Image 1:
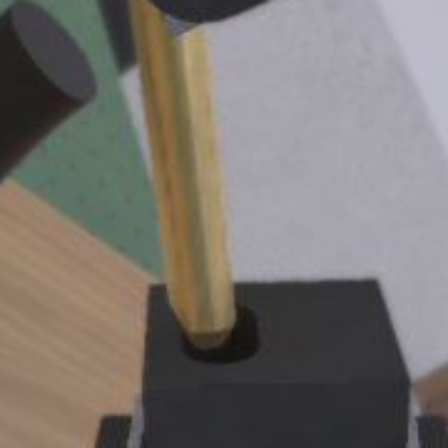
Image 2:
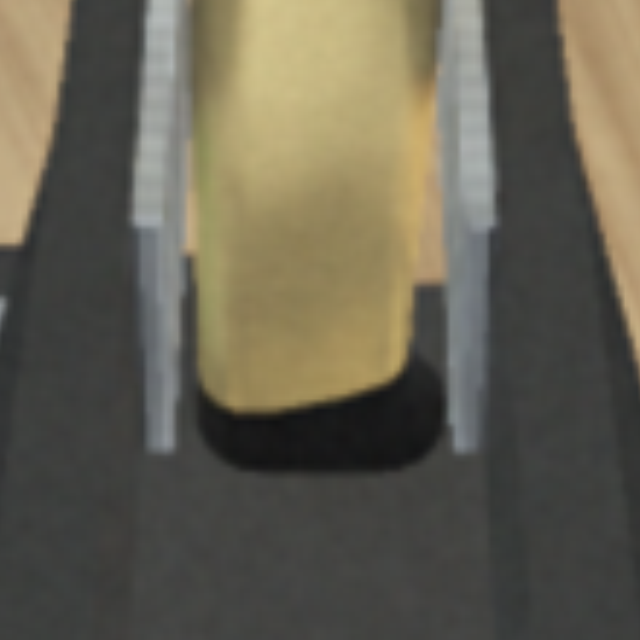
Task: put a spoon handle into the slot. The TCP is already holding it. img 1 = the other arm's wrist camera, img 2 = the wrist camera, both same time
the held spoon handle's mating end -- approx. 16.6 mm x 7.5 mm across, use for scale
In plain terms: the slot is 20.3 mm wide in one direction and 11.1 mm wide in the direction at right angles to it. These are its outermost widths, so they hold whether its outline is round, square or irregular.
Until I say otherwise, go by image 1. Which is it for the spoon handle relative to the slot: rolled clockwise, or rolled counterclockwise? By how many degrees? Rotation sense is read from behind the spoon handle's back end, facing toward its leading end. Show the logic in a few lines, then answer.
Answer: Across its leading end, its midline runs from (189, 337) to (219, 331)
Matched to the slot, that would run from (188, 336) to (220, 333)
So it's rolled about 13° counterclockwise
Answer: Counterclockwise, 13°
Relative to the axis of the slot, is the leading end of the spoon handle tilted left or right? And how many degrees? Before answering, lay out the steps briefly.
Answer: Leading end at (204, 334)
30 mm back along its center line: (179, 126)
If it were straight, that would be at (196, 126)
The difference has a component of 16.6 px left
At about 7.66 px/mm, that's 16.6 / 7.66 = 2.2 mm
Its back end leans asin(2.2 / 30) = 4° that way, so its leading end points right
Answer: Right, 4°
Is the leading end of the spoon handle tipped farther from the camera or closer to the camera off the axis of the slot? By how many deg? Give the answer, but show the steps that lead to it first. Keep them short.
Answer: If it were straight, the spoon handle would be seen about 64° from end-on
It's seen about 66° from end-on
Its back end leans 66 - 64 = 2° farther from the camera, so its leading end points closer to the camera
Answer: Closer, 2°
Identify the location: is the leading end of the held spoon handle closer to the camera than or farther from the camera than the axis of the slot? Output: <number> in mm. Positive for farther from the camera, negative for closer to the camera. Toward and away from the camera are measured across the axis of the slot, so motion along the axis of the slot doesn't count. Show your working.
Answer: Image 1: leading end at (204, 334), slot at (220, 332)
Image 2: leading end at (302, 378), slot at (321, 406)
Let g be the gap along the axis, d the offset away from image 1's camera, and s the offset to the right in image 1
s ≈ -2.3 mm
In image 1 it looks -0.3 mm out along the axis: 0.9 g + 0.43 d = -0.3
In image 2 it looks -1.5 mm across the axis (right is positive): 1.0 d + 0.01 s = -1.5
Solving: g = 0.4 mm, d = -1.5 mm
Answer: -1.5
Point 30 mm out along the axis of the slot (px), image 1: (213, 126)
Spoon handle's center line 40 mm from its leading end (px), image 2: (312, 120)
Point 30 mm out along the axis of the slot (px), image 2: (322, 252)
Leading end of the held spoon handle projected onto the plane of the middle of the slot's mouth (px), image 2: (302, 380)
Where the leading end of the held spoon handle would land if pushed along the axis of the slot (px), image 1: (204, 337)
